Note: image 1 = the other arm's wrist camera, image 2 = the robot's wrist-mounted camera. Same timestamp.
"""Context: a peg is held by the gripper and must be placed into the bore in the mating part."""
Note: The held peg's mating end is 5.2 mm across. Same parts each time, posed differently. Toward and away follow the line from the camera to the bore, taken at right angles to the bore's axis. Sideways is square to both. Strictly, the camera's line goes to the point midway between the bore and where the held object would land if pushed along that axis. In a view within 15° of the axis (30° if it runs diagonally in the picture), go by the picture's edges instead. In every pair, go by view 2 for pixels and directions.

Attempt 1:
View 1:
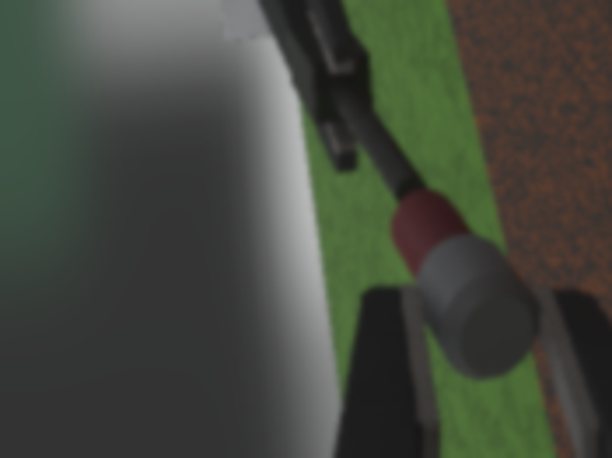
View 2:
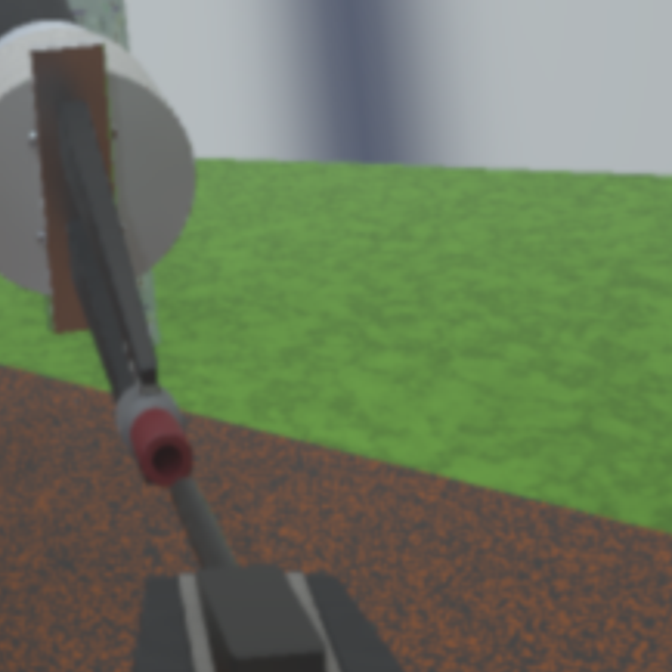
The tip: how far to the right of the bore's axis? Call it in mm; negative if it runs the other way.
0
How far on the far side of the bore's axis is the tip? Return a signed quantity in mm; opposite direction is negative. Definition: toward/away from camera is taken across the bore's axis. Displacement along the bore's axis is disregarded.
2
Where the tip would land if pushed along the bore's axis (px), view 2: [174, 470]

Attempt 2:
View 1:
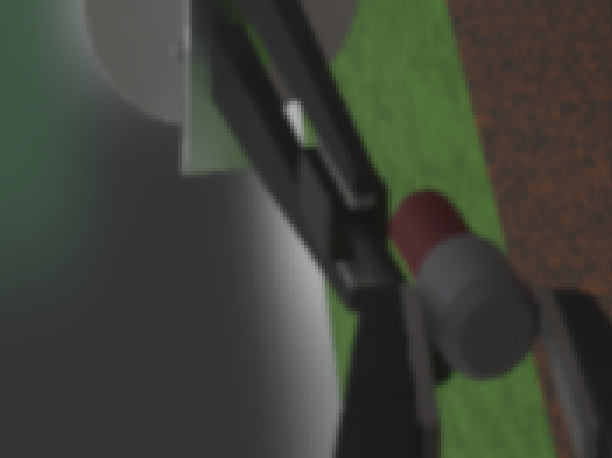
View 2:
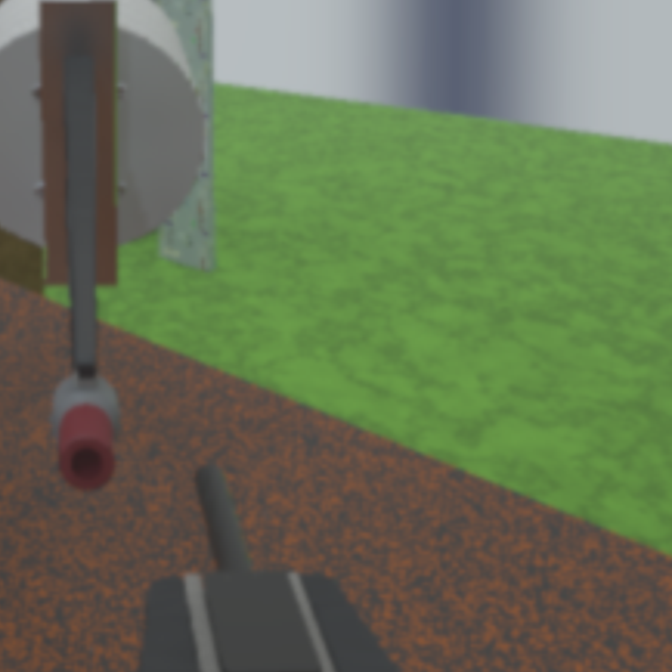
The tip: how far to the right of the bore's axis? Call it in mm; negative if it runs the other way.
21
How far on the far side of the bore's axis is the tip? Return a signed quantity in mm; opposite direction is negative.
5
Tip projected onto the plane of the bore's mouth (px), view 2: [209, 477]
